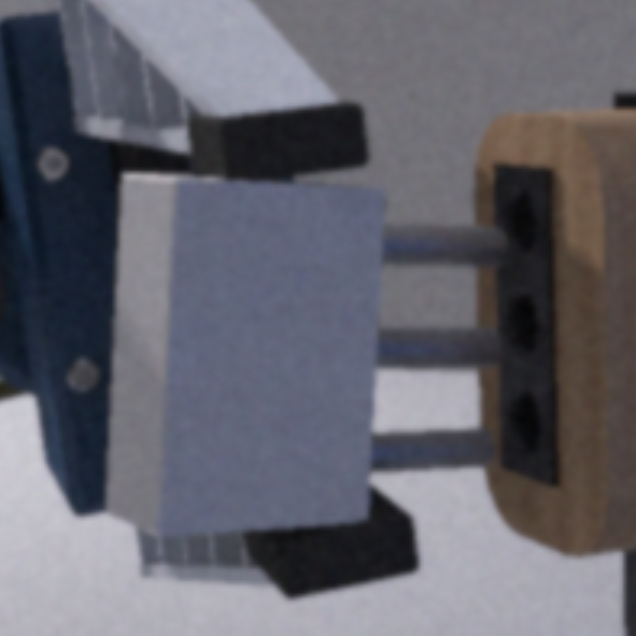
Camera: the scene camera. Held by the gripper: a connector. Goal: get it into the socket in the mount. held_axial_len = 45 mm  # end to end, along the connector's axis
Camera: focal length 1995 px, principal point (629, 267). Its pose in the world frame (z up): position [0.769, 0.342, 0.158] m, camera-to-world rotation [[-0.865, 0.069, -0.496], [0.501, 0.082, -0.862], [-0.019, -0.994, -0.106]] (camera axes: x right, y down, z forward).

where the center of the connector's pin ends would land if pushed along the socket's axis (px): (519, 344)

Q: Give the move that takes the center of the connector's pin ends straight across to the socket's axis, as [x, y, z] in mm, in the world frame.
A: [0.0, 0.9, 2.7]

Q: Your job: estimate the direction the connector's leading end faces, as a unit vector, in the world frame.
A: [-0.98, -0.15, -0.10]

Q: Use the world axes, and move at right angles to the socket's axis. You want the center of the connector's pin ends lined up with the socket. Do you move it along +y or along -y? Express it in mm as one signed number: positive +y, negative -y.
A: 0.9

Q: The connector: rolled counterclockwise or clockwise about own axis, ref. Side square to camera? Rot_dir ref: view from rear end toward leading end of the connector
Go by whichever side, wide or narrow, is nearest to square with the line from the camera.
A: clockwise

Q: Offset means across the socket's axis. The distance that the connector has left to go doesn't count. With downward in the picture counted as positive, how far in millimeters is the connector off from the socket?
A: +2.6 mm
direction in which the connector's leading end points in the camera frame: [0.78, 0.02, 0.62]
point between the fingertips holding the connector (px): (323, 353)

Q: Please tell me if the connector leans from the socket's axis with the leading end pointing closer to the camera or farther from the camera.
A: farther

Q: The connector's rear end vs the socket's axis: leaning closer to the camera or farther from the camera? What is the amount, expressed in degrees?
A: closer, 9 deg
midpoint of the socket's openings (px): (522, 323)

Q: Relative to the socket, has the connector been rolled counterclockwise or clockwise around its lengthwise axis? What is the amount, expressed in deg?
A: 0 deg
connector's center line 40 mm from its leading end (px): (180, 351)
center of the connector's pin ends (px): (489, 347)
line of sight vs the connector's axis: 55 deg
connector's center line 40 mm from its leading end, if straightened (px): (160, 380)

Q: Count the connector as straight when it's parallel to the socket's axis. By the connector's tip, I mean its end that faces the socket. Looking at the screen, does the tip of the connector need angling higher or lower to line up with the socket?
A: Higher
